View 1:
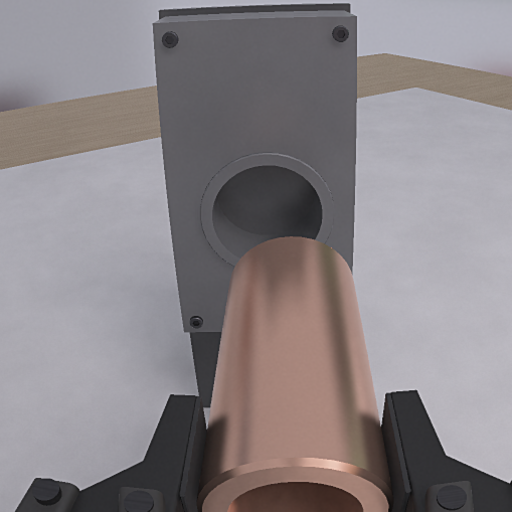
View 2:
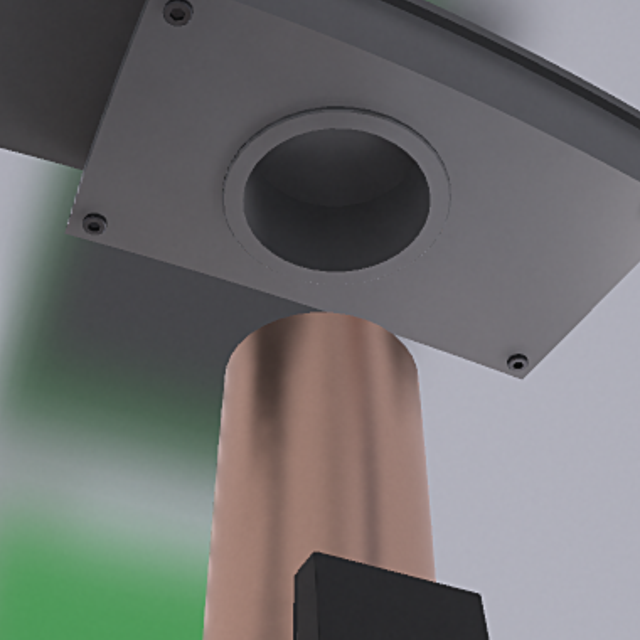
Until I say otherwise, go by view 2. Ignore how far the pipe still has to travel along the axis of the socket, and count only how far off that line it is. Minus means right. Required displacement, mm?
-3.3 mm
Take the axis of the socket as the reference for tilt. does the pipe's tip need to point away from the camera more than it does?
no
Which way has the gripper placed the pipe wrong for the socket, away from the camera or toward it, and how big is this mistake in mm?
Away from the camera, 4.4 mm.
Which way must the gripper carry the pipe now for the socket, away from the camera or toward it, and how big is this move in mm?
Toward the camera, 4.4 mm.
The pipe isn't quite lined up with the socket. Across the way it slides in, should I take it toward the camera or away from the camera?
toward
